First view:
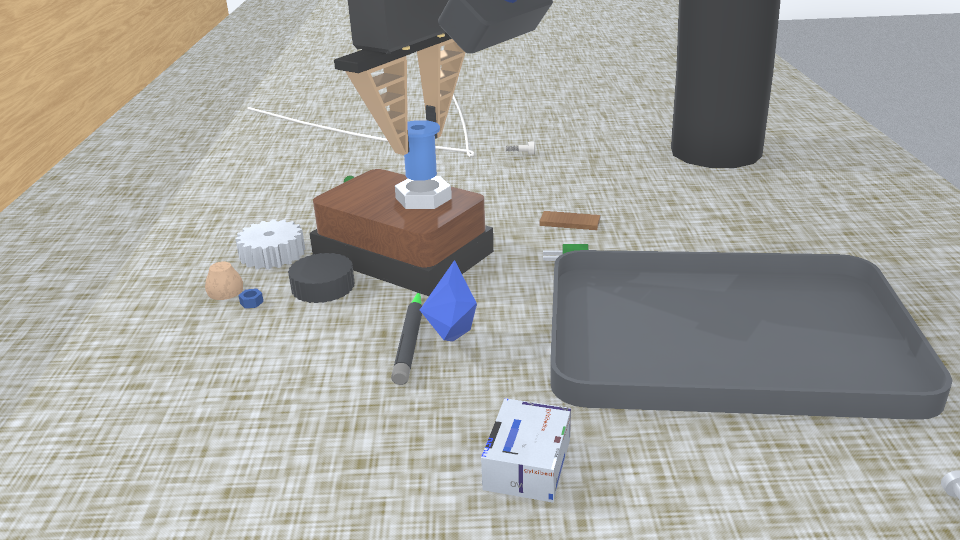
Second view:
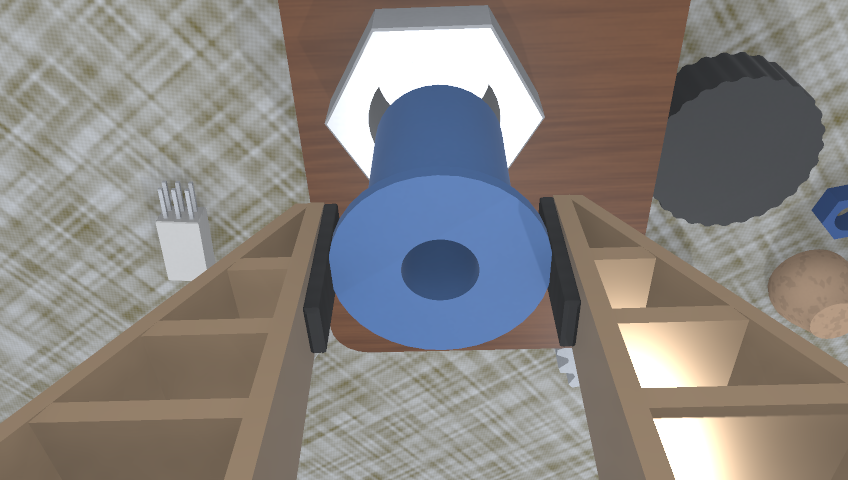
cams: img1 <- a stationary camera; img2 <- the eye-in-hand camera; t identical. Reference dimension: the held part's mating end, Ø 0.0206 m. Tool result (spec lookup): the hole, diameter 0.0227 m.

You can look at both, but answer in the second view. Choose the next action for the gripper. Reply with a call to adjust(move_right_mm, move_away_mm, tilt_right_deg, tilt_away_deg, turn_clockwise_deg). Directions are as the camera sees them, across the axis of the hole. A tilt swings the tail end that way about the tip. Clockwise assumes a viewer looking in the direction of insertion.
adjust(-0.7, 0.0, 0, 0, 0)

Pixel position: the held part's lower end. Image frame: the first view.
(421, 174)

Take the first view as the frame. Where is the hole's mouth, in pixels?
(422, 185)

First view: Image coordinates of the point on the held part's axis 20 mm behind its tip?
(419, 145)

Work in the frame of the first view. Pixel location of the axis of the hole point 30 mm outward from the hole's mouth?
(419, 142)

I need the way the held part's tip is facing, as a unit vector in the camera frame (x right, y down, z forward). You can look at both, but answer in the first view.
[0.03, 0.87, 0.49]

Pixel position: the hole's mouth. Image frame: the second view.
(434, 121)

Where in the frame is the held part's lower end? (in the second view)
(438, 144)

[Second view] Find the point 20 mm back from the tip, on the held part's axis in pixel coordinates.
(439, 213)

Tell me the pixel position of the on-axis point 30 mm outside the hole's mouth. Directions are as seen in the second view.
(436, 222)

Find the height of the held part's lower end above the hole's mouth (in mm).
8.0

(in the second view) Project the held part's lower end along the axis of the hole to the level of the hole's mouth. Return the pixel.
(438, 121)

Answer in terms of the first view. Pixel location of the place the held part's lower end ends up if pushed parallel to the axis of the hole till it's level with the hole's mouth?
(422, 185)
